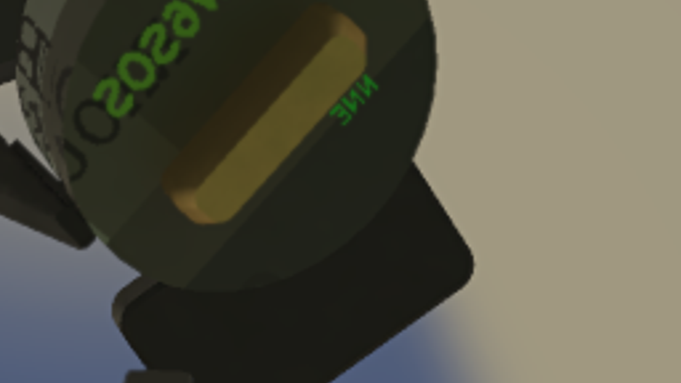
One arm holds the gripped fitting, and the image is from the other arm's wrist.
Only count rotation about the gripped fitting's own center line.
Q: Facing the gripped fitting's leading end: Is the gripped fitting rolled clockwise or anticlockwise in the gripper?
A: anticlockwise
